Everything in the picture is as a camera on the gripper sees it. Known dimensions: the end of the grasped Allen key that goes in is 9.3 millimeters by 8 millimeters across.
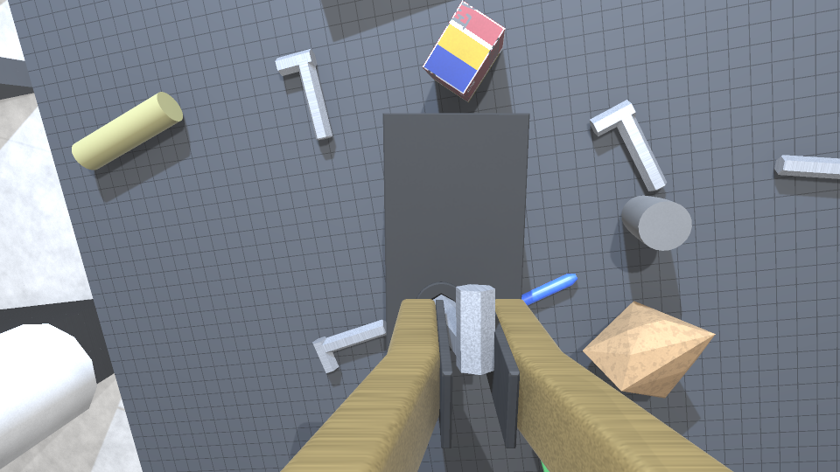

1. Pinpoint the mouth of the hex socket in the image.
[441, 307]

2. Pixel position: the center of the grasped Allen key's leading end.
[441, 308]

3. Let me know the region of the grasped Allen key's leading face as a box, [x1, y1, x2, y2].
[430, 296, 451, 320]

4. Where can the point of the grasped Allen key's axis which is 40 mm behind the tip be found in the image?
[474, 347]

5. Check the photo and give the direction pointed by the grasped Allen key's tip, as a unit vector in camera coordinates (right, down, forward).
[-0.15, -0.08, 0.99]

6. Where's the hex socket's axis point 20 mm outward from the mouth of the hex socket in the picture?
[446, 332]

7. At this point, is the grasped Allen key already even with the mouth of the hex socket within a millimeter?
yes

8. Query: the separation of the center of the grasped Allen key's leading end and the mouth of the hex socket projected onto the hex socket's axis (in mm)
0.8 mm

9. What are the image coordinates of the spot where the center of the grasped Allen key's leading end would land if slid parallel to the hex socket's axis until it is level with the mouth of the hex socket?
[441, 307]

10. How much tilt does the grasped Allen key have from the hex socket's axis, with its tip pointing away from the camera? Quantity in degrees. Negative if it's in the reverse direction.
+5.4

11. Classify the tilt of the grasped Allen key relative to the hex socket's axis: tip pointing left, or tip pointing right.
left

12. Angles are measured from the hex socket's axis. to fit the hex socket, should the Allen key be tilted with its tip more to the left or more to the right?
right
